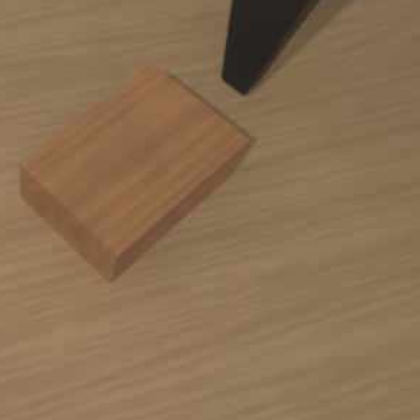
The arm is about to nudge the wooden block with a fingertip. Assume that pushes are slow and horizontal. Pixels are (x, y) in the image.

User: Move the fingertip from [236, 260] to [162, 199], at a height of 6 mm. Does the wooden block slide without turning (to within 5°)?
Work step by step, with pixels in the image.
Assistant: In the image, it goes mostly left.
The center of mass is at [131, 169]. Projected to the push's height, it's at [129, 176].
The push's line passes through the center of mass.
Pushing left, through the center of mass, slides it with almost no turn.
Answer: Yes
